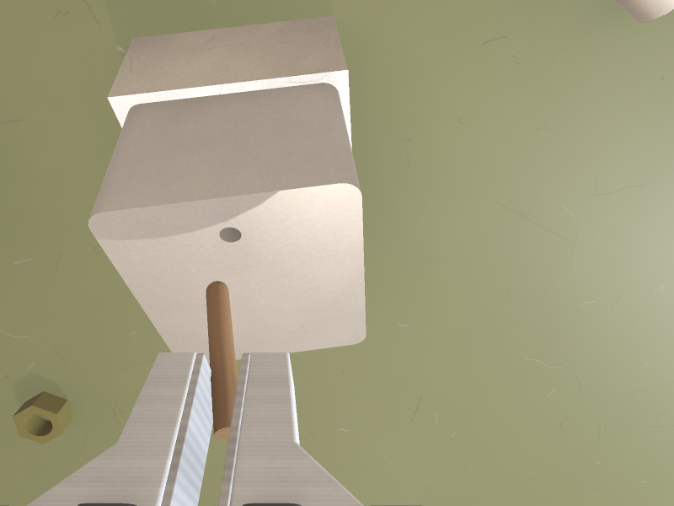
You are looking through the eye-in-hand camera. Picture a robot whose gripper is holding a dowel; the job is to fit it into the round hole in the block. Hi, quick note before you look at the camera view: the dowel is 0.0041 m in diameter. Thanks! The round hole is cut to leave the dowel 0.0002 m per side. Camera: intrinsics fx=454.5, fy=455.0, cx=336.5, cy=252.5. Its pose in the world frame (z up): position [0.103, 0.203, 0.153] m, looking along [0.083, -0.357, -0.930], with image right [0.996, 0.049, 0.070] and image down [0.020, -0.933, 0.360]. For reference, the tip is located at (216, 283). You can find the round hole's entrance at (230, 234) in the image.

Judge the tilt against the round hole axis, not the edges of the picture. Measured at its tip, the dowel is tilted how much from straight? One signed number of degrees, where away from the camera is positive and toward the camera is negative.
+2°

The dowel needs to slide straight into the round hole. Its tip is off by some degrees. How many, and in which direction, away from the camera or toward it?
2 degrees, away from the camera.

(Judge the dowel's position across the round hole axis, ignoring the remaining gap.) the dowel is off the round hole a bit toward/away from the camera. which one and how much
toward, 0.9 mm

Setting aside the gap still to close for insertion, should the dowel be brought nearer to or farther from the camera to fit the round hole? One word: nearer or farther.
farther

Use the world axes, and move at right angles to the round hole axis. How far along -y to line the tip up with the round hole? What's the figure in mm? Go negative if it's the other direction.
1.0

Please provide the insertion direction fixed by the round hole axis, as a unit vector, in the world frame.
[-0.07, 0.45, -0.89]

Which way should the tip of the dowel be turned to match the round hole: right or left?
Right

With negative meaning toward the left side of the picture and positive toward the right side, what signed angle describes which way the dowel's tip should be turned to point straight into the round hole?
+7°

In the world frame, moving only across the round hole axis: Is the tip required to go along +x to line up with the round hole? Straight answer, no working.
yes

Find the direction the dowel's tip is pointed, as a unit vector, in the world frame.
[-0.19, 0.42, -0.89]

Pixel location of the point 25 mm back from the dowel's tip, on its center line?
(226, 408)

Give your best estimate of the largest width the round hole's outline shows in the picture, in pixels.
22 px

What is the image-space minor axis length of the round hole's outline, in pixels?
15 px

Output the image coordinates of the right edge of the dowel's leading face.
(221, 283)

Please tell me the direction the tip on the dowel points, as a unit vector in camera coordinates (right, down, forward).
[-0.23, -0.72, 0.66]

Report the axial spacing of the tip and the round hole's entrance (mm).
14.0 mm

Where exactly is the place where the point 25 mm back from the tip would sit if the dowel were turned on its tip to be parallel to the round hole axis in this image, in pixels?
(206, 412)

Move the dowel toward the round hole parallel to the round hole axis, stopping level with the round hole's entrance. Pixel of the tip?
(221, 231)
